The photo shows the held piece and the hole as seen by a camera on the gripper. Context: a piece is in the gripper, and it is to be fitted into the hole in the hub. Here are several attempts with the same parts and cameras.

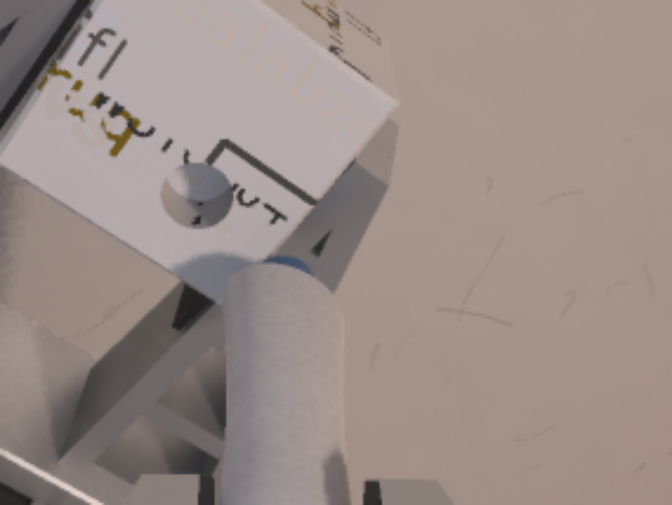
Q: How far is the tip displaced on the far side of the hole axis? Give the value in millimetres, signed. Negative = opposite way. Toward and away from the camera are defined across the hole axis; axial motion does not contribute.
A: 8.6
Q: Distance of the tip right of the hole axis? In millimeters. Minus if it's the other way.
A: 8.5
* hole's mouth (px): (197, 196)

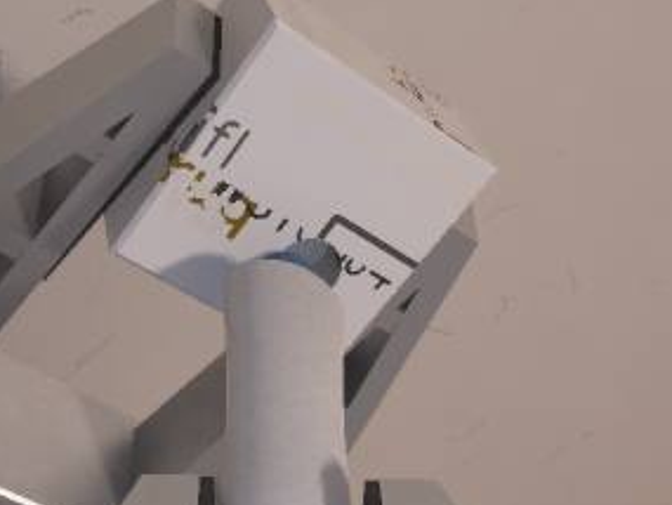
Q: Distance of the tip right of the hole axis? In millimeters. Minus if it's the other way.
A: -2.4
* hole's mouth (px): (307, 269)

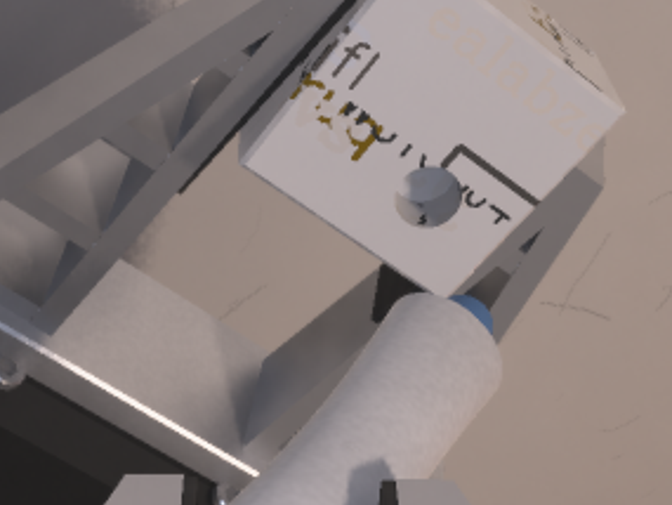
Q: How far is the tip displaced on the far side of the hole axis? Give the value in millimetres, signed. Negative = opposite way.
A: 7.4
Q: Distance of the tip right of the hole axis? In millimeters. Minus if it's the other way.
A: 0.8
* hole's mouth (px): (428, 197)

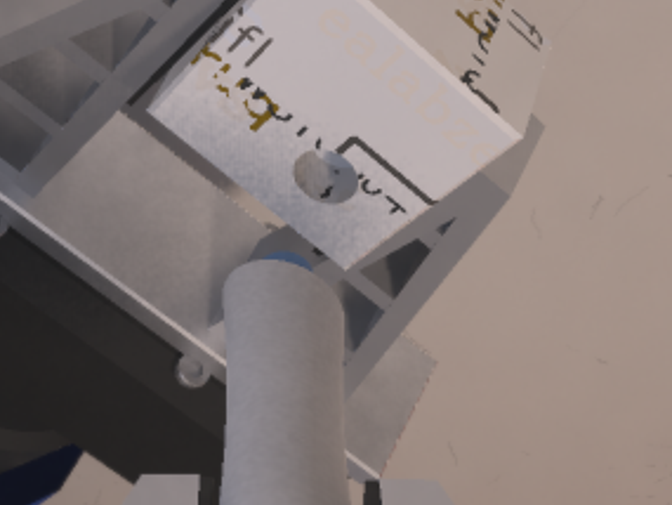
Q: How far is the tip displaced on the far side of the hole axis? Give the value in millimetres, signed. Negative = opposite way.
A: 3.5
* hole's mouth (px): (325, 177)

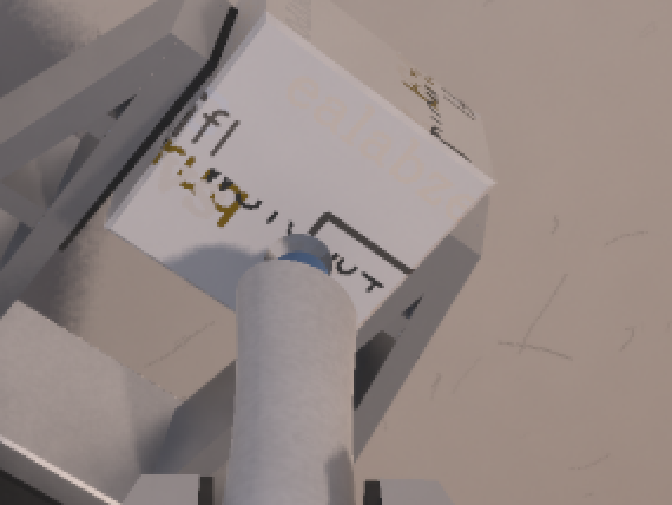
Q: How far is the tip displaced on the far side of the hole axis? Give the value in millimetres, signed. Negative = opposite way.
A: 0.2
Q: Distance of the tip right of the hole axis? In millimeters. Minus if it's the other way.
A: 0.0
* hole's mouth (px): (298, 264)

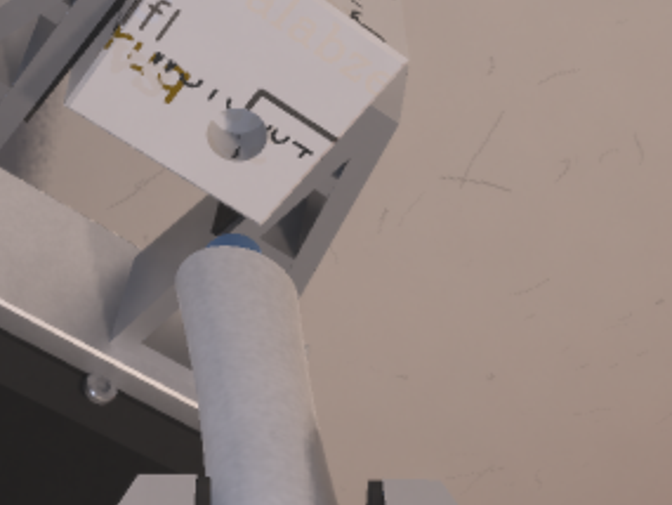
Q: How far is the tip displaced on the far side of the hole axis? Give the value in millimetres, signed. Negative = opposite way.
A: -2.2
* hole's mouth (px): (237, 135)

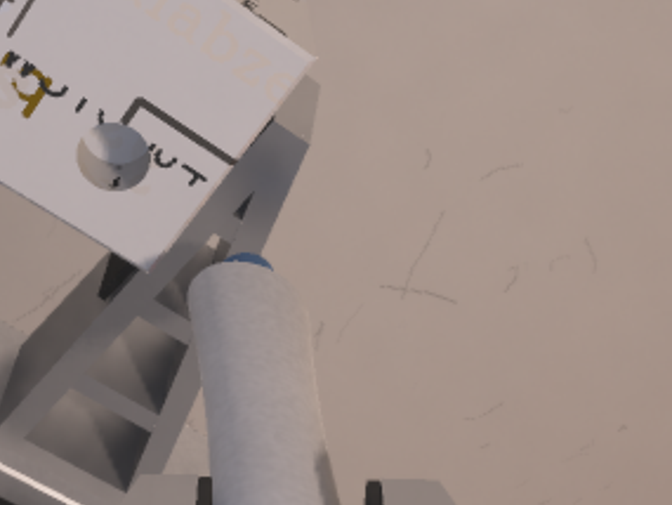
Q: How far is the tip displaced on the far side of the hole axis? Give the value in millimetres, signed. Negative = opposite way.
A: 11.6
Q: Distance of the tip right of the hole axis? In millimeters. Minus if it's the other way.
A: 12.7
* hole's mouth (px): (113, 157)

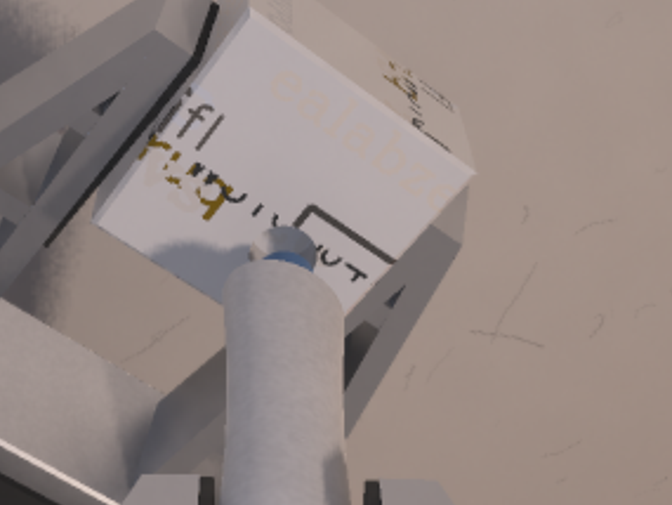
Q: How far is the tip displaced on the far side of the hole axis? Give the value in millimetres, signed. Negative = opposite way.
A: 0.0
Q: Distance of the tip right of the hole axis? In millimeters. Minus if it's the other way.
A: 0.0
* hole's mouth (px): (283, 256)
